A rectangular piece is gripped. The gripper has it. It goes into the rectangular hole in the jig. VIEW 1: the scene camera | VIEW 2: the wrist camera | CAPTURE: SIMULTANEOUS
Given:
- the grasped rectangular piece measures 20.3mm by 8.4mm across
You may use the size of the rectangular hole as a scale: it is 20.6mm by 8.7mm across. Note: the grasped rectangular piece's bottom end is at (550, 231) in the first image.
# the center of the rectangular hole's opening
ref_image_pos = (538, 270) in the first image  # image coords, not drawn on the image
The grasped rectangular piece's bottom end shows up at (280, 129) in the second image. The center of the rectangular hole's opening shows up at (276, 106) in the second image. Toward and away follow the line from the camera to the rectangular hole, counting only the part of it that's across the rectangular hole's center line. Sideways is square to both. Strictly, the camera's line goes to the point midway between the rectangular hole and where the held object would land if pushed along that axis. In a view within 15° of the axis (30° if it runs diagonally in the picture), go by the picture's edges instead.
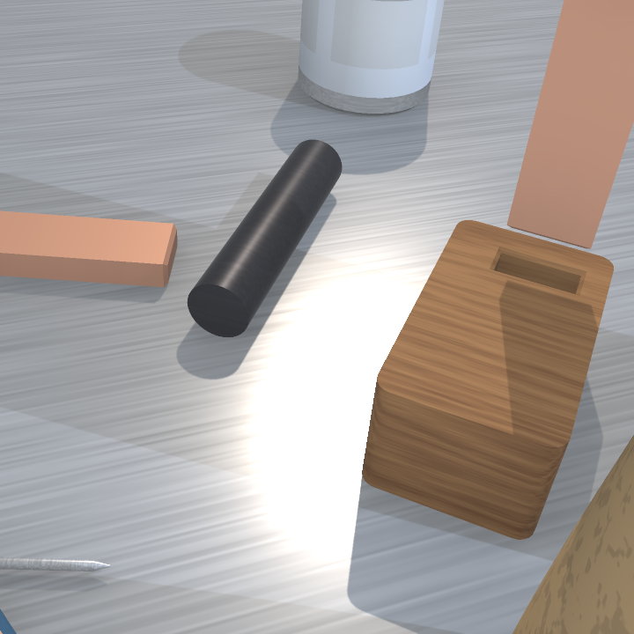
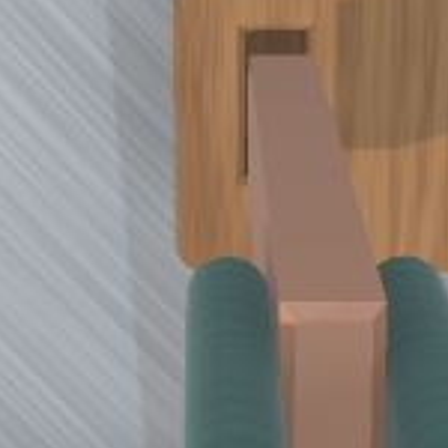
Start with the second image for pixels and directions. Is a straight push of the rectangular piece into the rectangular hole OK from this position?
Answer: Yes. It's lined up and straight, so slide it straight in.
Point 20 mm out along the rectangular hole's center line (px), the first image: (558, 203)
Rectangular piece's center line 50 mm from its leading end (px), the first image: (609, 31)
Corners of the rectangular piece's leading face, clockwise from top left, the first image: (516, 215), (589, 235), (585, 248), (511, 227)
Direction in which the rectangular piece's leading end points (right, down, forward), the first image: [-0.07, 0.76, 0.65]
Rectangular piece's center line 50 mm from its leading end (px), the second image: (305, 269)
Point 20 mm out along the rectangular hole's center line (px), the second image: (284, 148)
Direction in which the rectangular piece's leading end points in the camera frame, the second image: [0.00, -0.24, 0.97]
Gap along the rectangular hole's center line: 11.9 mm
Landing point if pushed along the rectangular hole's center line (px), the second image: (276, 105)
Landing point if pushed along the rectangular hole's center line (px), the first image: (539, 270)
